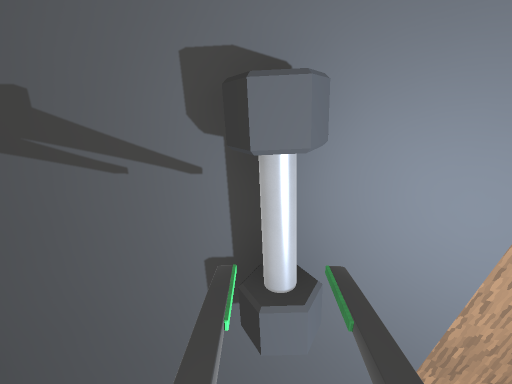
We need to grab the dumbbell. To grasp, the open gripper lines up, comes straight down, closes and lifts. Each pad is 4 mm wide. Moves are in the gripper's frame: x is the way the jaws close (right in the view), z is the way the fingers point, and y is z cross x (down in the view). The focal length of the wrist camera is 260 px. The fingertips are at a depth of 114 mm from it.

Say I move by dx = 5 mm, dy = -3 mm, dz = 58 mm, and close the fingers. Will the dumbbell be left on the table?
Yes.

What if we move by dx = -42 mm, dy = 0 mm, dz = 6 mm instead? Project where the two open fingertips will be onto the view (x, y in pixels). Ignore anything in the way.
[147, 260] and [231, 261]

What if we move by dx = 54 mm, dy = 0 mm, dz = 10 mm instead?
[352, 257] and [435, 258]
